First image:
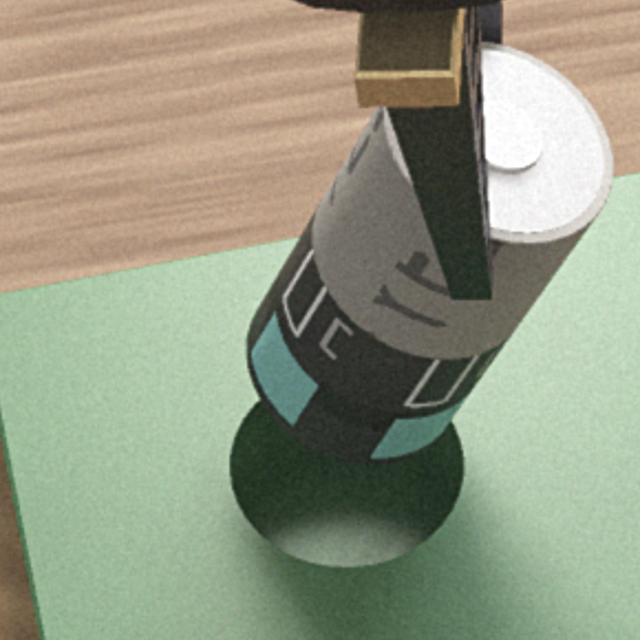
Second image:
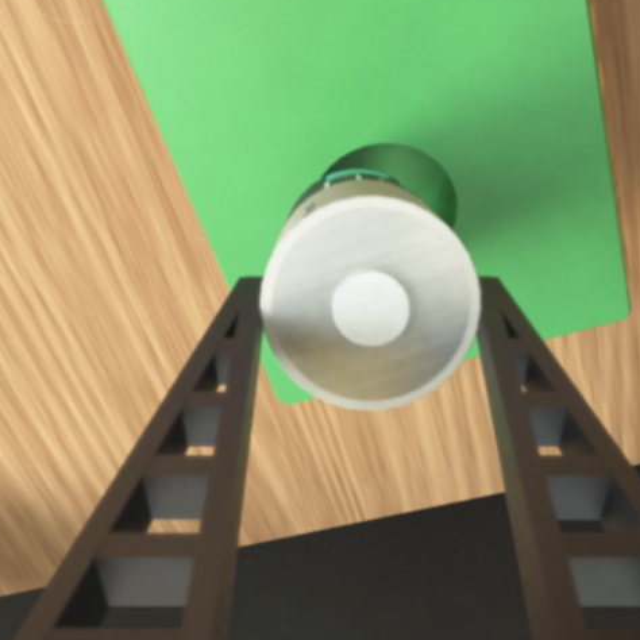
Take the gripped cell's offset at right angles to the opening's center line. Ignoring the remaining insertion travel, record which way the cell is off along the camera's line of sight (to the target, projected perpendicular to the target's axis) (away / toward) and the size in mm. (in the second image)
Toward, 1.2 mm
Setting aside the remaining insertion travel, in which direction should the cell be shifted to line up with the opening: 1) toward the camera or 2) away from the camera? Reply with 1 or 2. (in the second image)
2
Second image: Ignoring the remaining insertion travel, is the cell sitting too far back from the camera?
No.
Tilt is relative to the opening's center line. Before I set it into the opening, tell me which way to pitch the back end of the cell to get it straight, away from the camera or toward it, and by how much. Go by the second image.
Away from the camera by 20°
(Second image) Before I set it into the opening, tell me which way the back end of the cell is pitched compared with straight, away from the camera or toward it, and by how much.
Toward the camera by 20°
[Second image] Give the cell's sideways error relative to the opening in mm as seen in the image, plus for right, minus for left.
-7.0 mm
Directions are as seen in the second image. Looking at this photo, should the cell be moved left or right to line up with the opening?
It should be moved right.
